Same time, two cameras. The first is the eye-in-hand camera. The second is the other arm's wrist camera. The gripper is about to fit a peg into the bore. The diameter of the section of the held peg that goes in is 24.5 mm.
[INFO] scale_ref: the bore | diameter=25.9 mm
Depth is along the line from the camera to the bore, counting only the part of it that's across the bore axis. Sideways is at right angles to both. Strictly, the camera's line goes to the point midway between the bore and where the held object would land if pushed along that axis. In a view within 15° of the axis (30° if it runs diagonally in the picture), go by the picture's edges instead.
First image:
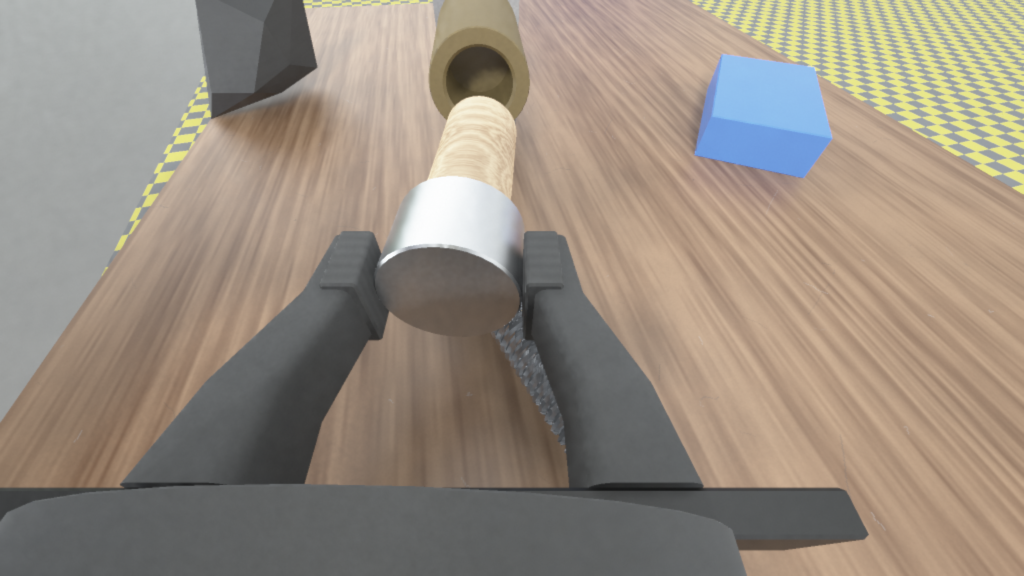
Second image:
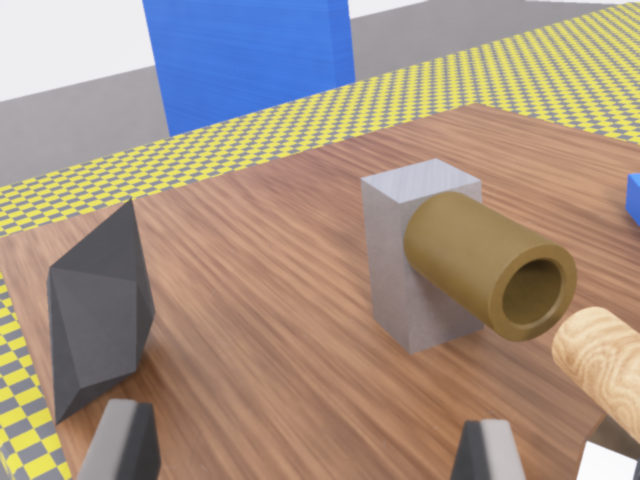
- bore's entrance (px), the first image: [479, 86]
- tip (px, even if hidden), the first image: [482, 129]
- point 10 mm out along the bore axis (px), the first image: [480, 97]
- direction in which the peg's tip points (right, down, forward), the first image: [0.06, -0.78, 0.62]
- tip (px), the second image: [581, 337]
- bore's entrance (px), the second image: [534, 293]
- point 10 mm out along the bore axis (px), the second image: [553, 306]
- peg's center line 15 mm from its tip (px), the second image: [610, 361]
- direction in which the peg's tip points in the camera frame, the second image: [-0.27, -0.38, 0.88]
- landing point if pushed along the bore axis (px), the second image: [534, 305]
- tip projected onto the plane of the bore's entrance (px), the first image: [480, 99]
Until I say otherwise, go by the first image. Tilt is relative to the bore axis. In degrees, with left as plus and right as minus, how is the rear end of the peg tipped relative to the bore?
+7°
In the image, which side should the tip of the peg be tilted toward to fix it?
Left
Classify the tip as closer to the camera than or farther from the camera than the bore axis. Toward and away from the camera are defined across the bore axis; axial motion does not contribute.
farther
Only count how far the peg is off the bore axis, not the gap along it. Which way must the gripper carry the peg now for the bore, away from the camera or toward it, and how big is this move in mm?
Toward the camera, 5.0 mm.
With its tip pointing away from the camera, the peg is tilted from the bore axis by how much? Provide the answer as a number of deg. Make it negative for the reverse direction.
0
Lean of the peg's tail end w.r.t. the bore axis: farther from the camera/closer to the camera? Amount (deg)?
0°
